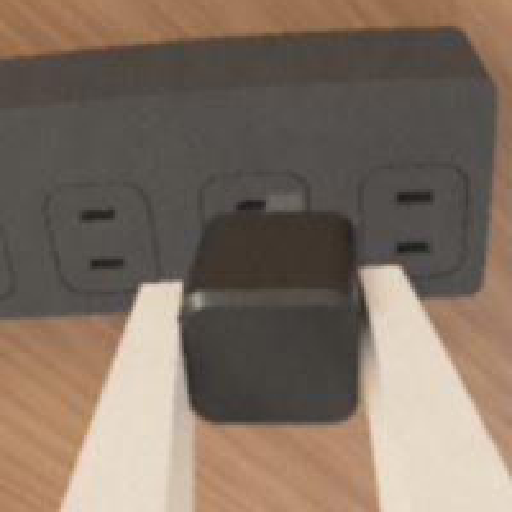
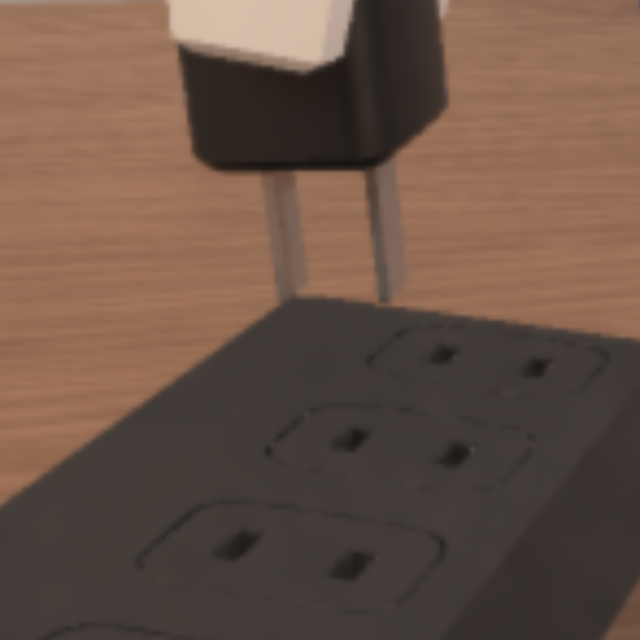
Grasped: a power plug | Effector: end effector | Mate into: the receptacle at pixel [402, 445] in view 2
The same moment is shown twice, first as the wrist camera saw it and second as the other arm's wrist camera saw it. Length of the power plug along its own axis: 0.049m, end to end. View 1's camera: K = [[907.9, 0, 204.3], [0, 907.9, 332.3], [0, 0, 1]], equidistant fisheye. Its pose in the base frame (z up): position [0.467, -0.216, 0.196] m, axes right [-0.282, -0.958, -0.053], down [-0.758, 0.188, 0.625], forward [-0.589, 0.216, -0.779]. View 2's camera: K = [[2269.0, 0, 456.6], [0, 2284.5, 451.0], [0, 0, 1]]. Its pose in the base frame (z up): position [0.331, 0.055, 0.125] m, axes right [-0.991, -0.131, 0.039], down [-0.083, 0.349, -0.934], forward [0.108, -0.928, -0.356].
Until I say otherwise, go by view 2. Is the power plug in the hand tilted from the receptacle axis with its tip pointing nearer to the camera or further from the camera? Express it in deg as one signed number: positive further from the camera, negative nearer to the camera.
1
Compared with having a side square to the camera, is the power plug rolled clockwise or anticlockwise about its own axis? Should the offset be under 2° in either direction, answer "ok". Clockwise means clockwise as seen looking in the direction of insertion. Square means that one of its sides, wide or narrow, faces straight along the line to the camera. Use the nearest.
Clockwise
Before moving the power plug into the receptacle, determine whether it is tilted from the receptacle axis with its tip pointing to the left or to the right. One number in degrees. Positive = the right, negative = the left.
8
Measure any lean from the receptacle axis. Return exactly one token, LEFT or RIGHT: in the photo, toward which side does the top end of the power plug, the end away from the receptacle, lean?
LEFT
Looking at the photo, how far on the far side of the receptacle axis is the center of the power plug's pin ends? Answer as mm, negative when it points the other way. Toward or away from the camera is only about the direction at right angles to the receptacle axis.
9.6
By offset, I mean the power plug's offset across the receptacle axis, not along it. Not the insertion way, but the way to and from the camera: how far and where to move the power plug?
9.6 mm closer to the camera
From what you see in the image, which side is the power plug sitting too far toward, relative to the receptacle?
The left
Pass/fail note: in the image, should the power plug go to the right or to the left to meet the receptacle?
To the right
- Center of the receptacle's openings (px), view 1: (257, 231)
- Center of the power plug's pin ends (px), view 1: (286, 226)
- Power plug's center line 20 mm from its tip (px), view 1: (280, 275)
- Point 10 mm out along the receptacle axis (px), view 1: (256, 257)
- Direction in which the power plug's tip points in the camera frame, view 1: [0.13, -0.53, 0.84]
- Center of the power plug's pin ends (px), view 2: (343, 294)
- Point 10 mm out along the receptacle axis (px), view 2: (405, 363)
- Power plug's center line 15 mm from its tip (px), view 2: (328, 170)
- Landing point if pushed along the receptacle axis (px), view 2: (340, 415)
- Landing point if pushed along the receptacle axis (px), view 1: (285, 188)
